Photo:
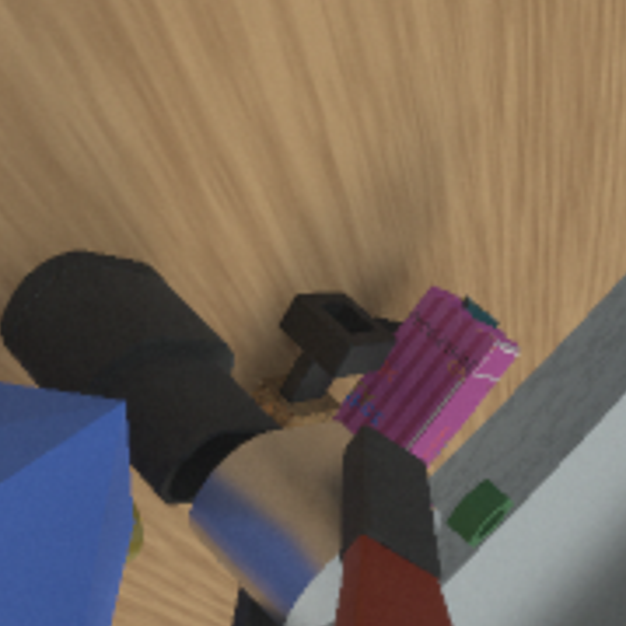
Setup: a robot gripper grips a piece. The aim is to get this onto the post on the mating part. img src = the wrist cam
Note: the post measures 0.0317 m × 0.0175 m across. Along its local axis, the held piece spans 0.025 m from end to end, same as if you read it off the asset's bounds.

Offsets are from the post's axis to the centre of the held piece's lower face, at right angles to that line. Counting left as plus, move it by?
4.2 mm
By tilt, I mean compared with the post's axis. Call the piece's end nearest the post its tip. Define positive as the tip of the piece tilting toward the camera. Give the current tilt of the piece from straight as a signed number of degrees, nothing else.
-2.5
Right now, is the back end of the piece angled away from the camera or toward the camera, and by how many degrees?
Toward the camera, 2.5 degrees
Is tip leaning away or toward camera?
away
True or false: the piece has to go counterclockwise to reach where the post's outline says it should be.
False.
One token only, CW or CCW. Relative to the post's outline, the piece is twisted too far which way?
CCW
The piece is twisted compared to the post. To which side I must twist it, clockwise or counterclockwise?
Clockwise
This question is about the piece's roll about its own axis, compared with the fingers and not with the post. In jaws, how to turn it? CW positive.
+7.4°
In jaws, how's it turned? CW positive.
-7.4°
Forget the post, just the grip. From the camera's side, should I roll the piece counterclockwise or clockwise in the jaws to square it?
clockwise
